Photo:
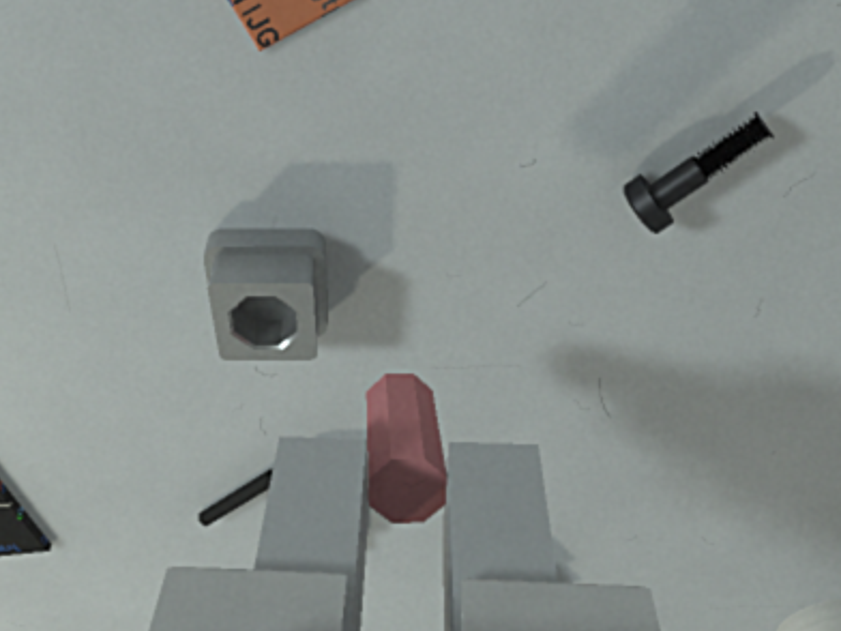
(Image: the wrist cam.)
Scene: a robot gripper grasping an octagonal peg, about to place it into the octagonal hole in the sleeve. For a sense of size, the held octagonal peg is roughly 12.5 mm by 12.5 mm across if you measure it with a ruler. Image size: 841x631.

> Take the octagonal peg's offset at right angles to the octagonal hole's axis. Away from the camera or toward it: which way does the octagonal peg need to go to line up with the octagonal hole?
toward
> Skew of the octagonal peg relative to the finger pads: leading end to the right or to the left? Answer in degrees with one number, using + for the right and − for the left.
-4.0
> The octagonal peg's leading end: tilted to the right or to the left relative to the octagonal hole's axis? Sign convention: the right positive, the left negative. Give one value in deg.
0.8
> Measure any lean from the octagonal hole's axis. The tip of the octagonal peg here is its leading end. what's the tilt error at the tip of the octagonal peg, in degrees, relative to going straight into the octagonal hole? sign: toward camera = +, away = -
-16.6°
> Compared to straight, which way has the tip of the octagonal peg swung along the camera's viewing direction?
Away from the camera
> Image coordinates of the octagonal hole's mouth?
(264,323)
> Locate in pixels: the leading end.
(399,402)
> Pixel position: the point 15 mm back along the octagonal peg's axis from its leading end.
(403,446)
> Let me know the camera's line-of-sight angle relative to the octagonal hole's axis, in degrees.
41.6
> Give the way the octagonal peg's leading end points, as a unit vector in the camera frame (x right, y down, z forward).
[0.00, -0.49, 0.87]
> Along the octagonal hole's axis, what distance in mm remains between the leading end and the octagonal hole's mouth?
18 mm
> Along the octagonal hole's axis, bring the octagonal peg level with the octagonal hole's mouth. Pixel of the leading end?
(396,339)
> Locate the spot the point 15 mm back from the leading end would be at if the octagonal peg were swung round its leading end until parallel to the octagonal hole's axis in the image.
(402,464)
